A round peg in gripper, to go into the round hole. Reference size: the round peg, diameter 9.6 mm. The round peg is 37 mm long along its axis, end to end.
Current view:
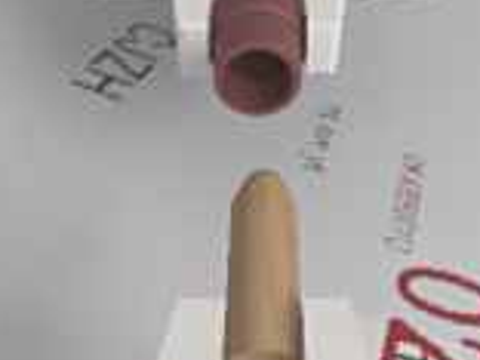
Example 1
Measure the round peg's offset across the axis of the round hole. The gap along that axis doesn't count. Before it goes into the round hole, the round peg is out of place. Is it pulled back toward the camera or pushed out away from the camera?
Pushed out

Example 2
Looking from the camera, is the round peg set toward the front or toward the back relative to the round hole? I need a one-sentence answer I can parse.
It is set toward the back.

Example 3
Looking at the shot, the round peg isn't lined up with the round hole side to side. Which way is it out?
Right

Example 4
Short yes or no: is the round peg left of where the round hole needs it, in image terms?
No

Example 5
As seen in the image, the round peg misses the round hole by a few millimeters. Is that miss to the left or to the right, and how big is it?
To the right, 1 mm
